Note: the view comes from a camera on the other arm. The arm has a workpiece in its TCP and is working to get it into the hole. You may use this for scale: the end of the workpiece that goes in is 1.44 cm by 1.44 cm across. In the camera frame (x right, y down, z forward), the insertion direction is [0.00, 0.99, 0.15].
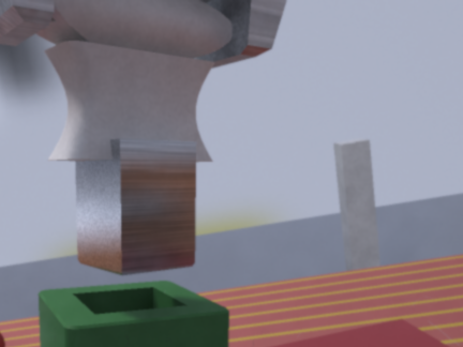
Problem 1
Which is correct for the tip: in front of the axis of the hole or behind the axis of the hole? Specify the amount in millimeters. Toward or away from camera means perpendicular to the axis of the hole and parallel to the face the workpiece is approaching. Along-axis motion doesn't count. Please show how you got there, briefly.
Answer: Tip at (135, 265), hole at (127, 299)
Gap along the axis ≈ 7.1 mm
Pushed straight in, it lands at (135, 305)
Its miss has a component of 6.4 px toward the viewer
Scale that way ≈ 1.33 px/mm
Offset = 6.4 / 1.33 = 4.8 mm
Final answer: 4.8 mm in front
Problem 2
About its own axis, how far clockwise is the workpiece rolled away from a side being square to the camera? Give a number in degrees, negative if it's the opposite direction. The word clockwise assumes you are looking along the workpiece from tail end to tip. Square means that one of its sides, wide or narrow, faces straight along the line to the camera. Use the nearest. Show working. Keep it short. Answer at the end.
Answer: Across its tip, its midline runs from (100, 269) to (167, 261)
Square to the camera, that would run from (94, 265) to (175, 264)
So it's rolled about 33° anticlockwise
Final answer: -33
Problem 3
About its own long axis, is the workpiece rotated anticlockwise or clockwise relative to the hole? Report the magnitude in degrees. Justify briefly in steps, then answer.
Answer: Across its tip, its midline runs from (100, 269) to (167, 261)
Matched to the hole, that would run from (96, 267) to (172, 262)
So it's rolled about 14° anticlockwise
Final answer: 14° anticlockwise
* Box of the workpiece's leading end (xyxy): [80, 256, 192, 275]
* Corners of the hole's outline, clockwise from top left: (72, 293), (153, 287), (187, 305), (94, 314)
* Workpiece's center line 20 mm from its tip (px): (134, 145)
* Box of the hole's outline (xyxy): [72, 287, 187, 314]
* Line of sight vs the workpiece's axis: 80°
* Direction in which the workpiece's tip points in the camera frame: [0.00, 0.99, 0.15]
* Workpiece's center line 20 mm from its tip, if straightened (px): (134, 145)
